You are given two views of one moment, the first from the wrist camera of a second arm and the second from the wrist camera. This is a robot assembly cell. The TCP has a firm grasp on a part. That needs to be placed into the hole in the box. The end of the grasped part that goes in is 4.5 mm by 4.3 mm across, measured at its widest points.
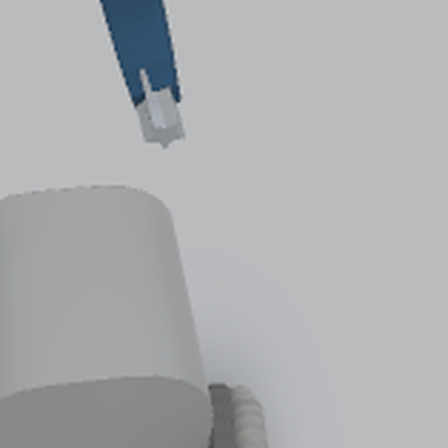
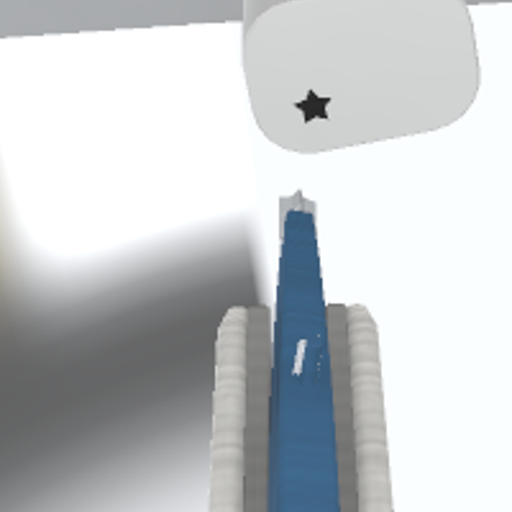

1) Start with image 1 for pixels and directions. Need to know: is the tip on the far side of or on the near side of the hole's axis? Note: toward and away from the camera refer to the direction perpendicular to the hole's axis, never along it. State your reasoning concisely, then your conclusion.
Image 1: tip at (165, 135), hole at (105, 233)
Image 2: tip at (296, 204), hole at (313, 106)
Let g be the gap along the axis, d the offset away from image 1's camera, and s the offset to the right in image 1
s ≈ 7.9 mm
In image 1 it looks 8.7 mm out along the axis: 0.81 g - 0.58 d + 0.02 s = 8.7
In image 2 it looks -3.3 mm across the axis (right is positive): 1.0 d - 0.07 s = -3.3
Solving: g = 8.6 mm, d = -2.7 mm
=> near side

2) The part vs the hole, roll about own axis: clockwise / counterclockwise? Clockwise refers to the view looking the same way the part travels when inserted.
clockwise
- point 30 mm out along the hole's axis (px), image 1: (75, 27)
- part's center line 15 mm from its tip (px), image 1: (140, 35)
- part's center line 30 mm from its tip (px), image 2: (300, 406)
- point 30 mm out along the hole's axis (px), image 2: (330, 270)
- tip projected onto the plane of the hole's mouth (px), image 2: (294, 163)
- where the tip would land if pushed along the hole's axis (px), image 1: (180, 201)

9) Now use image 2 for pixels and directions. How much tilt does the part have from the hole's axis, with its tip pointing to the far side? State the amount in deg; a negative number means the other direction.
1

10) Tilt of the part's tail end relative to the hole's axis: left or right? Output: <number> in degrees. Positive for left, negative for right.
2
